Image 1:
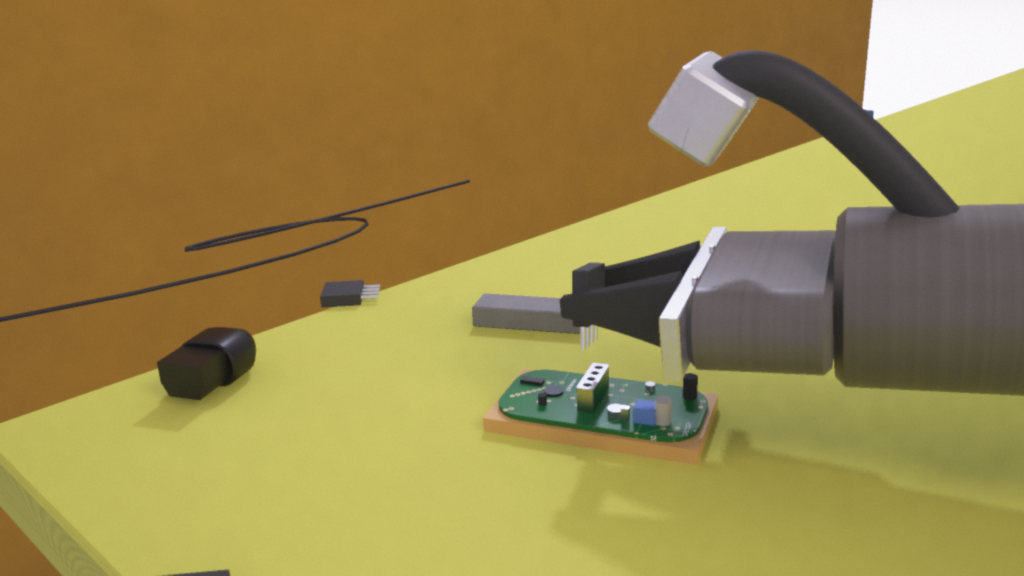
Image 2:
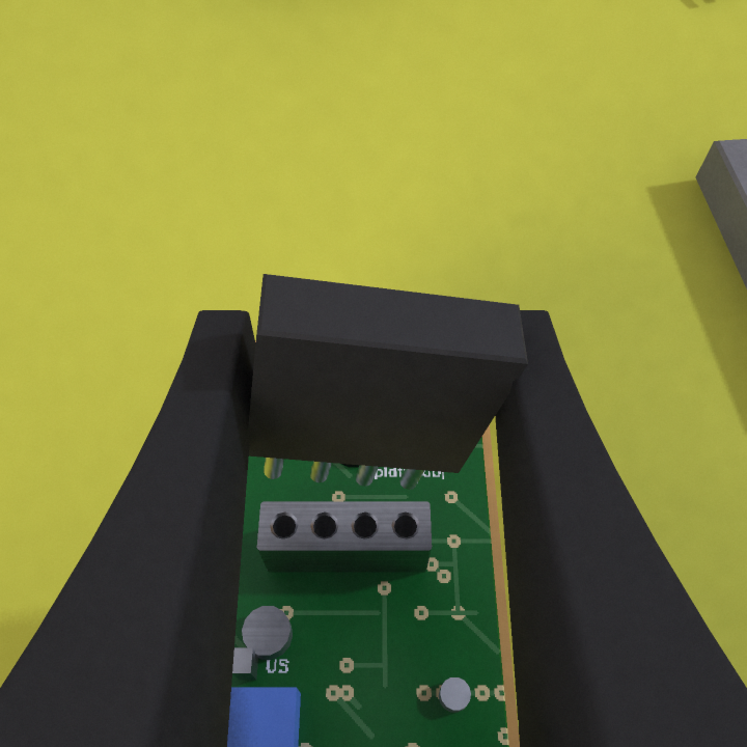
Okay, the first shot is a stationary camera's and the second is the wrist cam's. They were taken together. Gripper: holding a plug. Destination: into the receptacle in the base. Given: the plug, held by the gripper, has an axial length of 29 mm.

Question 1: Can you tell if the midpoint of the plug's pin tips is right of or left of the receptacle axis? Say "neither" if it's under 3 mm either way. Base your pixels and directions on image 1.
neither
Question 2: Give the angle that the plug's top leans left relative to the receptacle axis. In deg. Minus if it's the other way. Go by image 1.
0
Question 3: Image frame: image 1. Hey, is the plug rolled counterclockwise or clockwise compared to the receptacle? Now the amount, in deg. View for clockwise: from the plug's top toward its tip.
0°
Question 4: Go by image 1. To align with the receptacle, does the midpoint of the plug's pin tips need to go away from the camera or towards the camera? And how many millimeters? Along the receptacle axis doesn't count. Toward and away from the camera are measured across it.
0 mm
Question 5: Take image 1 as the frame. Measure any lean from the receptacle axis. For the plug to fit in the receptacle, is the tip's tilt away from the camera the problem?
No
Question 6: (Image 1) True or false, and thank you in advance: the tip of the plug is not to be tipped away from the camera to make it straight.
False
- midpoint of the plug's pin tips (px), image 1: [589, 344]
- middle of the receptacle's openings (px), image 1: [593, 375]
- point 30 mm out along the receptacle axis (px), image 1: [592, 300]
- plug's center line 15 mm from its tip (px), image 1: [589, 304]
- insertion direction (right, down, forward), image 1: [0.04, 0.94, 0.35]
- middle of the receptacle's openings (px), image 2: [344, 525]
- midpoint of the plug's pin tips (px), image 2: [341, 476]
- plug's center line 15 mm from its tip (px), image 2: [365, 406]
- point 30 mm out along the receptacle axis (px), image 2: [333, 412]
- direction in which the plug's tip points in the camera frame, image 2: [-0.19, 0.55, 0.81]
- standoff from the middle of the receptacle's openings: 12 mm
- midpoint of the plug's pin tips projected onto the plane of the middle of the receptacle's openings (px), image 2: [345, 515]
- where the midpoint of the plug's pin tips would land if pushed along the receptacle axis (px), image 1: [589, 375]
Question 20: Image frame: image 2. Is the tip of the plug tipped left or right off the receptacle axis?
left
